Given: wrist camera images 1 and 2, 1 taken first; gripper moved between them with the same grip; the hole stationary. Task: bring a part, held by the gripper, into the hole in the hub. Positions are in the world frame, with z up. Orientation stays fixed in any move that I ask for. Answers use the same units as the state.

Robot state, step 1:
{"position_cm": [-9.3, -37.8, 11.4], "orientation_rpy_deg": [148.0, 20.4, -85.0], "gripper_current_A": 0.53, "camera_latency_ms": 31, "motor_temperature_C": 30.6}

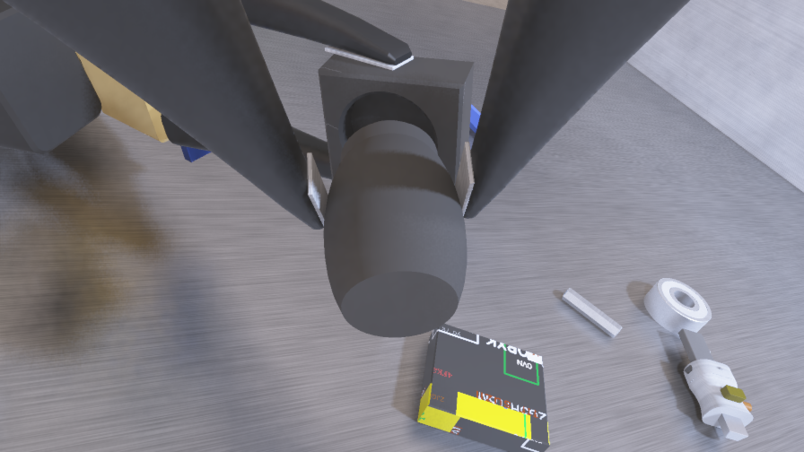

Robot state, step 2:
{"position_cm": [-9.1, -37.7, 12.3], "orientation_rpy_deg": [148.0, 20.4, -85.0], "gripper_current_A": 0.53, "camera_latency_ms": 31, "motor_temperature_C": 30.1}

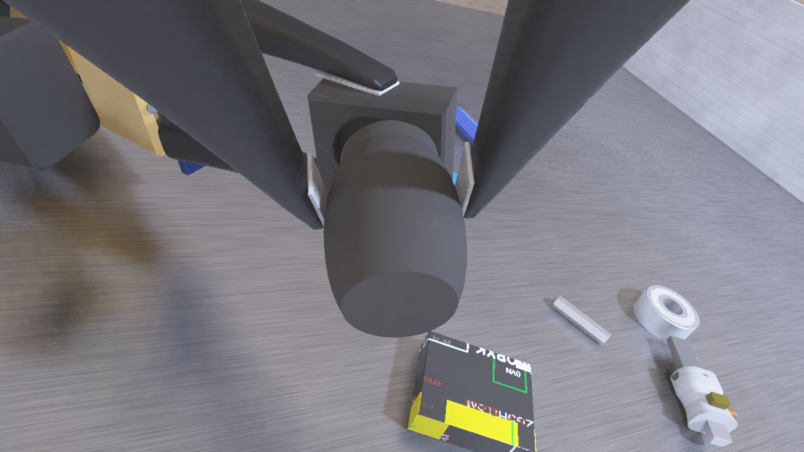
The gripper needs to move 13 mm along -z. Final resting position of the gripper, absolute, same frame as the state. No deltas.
[-9.1, -37.7, 11.0]
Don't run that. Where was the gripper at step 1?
[-9.3, -37.8, 11.4]
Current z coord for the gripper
12.3
